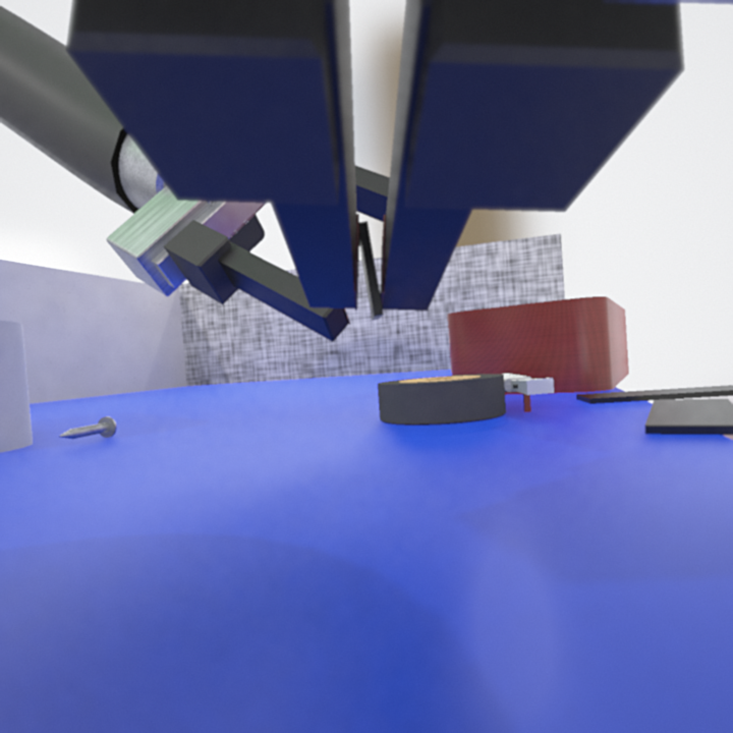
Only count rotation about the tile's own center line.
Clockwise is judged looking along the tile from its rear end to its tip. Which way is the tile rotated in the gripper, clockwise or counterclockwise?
Counterclockwise
